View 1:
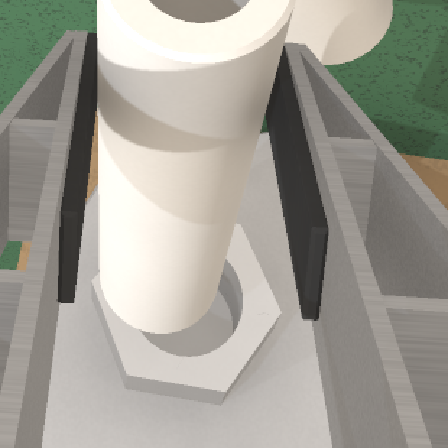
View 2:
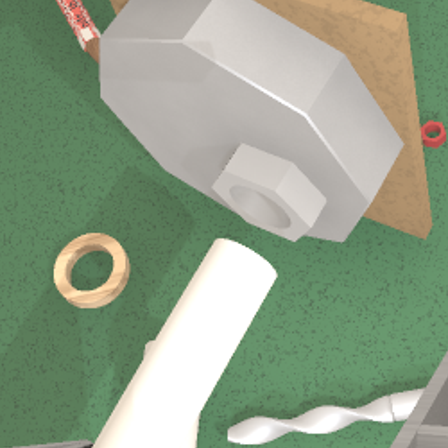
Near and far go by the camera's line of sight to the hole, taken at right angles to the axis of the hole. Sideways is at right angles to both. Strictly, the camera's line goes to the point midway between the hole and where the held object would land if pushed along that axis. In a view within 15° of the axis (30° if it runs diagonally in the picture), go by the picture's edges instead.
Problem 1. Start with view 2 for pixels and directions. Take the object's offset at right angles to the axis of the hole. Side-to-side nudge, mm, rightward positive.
-5 mm

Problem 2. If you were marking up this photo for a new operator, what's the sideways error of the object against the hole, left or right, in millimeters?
Right, 5 mm

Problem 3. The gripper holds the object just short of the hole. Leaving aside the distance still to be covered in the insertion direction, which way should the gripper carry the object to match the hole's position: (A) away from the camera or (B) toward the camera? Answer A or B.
A

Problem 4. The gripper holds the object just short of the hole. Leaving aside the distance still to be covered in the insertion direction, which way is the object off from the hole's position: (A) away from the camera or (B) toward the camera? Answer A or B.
B
